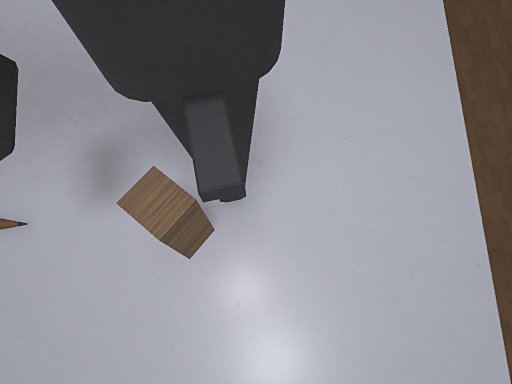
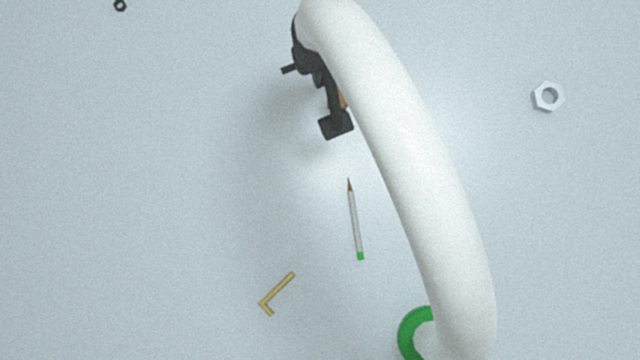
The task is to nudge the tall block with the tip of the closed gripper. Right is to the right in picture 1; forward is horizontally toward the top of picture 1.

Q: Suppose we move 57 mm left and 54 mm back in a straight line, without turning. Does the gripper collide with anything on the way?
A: Yes
